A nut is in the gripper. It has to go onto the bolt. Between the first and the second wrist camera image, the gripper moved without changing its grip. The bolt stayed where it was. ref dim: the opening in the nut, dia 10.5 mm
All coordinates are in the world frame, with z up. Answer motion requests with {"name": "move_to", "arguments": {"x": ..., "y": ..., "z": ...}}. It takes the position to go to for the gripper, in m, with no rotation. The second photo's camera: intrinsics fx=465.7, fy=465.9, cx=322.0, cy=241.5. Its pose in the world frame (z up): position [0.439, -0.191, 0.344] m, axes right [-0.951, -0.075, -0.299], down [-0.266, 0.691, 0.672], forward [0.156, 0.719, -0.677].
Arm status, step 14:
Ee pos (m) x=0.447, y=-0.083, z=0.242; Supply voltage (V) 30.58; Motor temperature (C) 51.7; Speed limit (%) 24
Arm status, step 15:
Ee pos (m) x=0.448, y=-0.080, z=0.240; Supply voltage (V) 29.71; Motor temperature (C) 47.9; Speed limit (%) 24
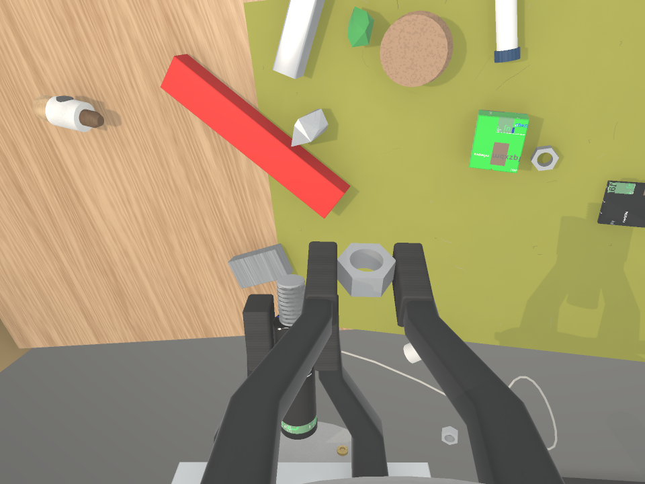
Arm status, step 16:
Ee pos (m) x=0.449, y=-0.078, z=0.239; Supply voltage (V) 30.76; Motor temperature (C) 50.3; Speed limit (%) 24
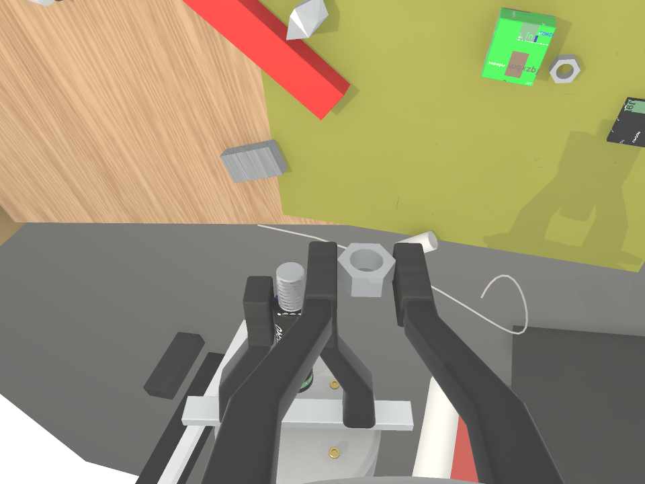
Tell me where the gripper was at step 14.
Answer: x=0.447, y=-0.083, z=0.242

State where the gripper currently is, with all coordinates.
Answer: x=0.449, y=-0.078, z=0.239

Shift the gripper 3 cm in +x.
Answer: {"name": "move_to", "arguments": {"x": 0.479, "y": -0.078, "z": 0.239}}
